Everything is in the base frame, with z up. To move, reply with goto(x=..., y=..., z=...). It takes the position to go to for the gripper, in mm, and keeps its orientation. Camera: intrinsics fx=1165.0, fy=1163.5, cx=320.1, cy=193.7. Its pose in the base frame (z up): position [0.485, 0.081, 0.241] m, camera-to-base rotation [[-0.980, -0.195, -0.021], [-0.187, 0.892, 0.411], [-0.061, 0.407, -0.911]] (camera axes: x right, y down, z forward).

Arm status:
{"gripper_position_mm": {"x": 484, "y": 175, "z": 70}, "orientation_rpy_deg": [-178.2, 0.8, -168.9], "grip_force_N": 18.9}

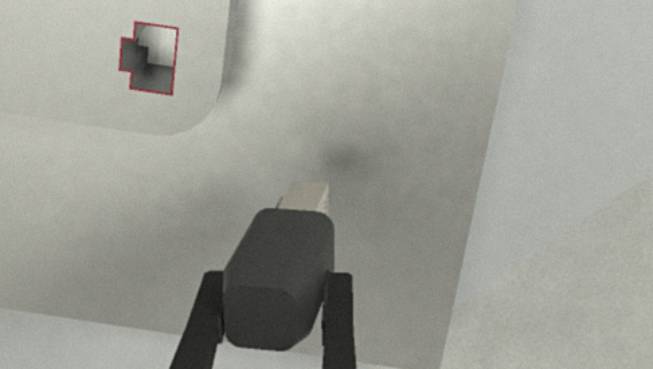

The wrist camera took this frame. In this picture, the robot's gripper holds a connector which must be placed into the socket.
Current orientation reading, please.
[-178.2, 0.8, -168.9]
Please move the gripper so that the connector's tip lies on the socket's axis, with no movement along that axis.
goto(x=518, y=155, z=70)
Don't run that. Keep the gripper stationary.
goto(x=484, y=175, z=70)
